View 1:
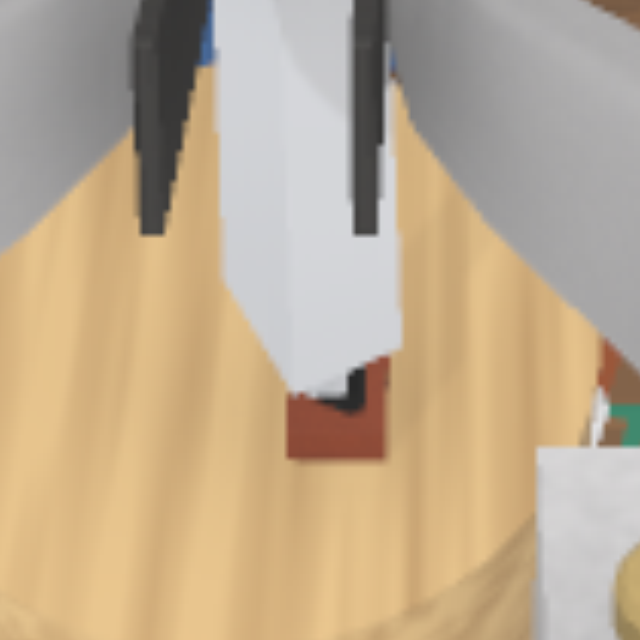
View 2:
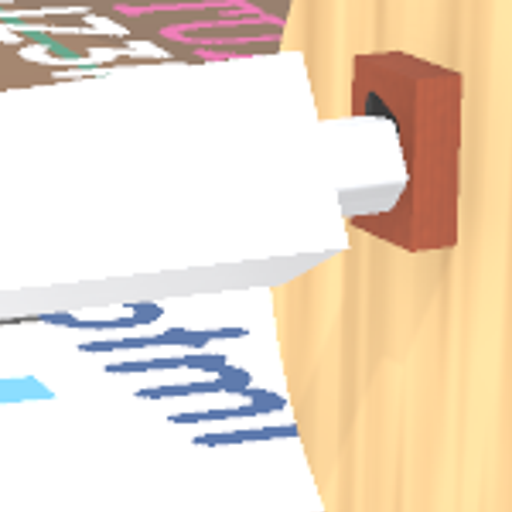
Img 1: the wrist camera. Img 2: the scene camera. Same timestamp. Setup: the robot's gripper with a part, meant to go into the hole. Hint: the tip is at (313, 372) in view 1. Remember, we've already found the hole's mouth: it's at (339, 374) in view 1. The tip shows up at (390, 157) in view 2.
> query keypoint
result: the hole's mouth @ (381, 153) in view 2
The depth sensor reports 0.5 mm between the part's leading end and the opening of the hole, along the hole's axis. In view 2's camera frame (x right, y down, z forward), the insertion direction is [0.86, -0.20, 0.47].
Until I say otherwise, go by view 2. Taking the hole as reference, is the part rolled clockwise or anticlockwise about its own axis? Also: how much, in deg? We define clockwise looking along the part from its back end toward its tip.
29 degrees anticlockwise
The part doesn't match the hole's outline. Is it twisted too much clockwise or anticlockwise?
anticlockwise
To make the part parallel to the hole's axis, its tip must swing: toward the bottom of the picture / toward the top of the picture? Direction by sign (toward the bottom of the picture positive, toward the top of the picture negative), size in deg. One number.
0
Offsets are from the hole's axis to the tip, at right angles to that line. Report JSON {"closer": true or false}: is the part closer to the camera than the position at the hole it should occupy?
{"closer": true}
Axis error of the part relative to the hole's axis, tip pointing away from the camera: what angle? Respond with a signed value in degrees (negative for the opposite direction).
1
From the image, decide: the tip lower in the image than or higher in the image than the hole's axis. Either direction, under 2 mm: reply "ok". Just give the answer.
ok
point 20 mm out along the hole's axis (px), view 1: (341, 194)
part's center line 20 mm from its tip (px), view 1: (307, 192)
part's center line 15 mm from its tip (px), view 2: (169, 185)
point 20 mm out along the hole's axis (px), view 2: (82, 190)
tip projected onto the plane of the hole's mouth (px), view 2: (397, 156)
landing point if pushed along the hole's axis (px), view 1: (313, 376)
